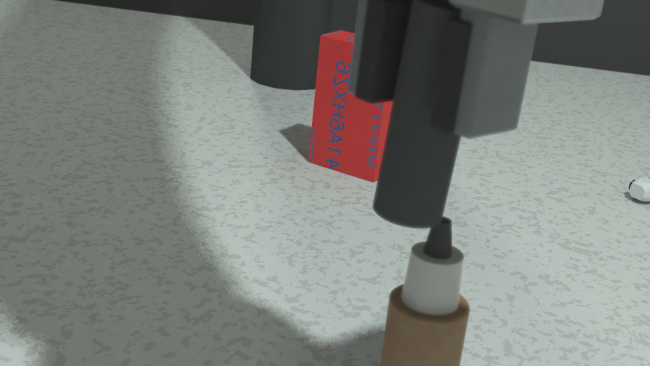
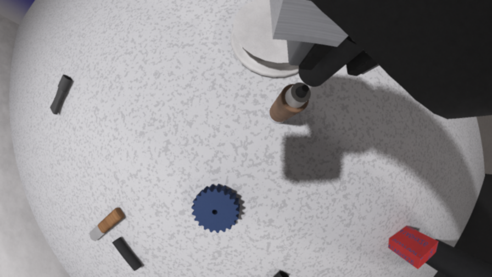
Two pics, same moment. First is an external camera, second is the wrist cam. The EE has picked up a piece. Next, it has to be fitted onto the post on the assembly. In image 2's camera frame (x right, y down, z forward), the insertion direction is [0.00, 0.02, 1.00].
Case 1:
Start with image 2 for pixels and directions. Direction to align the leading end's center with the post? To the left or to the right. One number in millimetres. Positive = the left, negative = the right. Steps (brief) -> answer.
Leading end at (312,73), post at (305,88)
Gap along the axis ≈ 2.3 mm
Pushed straight on, it lands at (311,74)
Its miss has a component of 6.7 px to the right
Scale that way ≈ 1.54 px/mm
Offset = 6.7 / 1.54 = 4.4 mm
=> +4.4
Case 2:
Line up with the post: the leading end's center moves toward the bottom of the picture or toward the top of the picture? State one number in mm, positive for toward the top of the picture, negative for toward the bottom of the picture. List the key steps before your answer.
Leading end at (312,73), post at (305,88)
Gap along the axis ≈ 2.3 mm
Pushed straight on, it lands at (311,74)
Its miss has a component of 14.3 px toward the top of the picture
Scale that way ≈ 1.55 px/mm
Offset = 14.3 / 1.55 = 9.2 mm
=> -9.2
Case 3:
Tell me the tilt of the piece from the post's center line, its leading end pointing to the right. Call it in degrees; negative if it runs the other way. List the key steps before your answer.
Leading end at (312,73)
30 mm back along its center line: (331,51)
If it were straight, that would be at (333,50)
The difference has a component of 3.2 px to the left
At about 1.93 px/mm, that's 3.2 / 1.93 = 1.7 mm
Its rear end leans asin(1.7 / 30) = 3° that way, so its leading end points to the right
=> +3
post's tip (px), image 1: (442,220)
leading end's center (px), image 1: (407,212)
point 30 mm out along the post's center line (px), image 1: (460,107)
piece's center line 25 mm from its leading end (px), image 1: (426,119)
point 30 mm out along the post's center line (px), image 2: (326,68)
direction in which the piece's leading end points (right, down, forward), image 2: [0.05, 0.00, 1.00]
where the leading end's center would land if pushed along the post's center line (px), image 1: (405,221)
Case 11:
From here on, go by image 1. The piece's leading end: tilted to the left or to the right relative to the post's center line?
left
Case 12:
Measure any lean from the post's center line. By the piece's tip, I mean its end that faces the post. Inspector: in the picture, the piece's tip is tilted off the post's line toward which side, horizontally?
Left
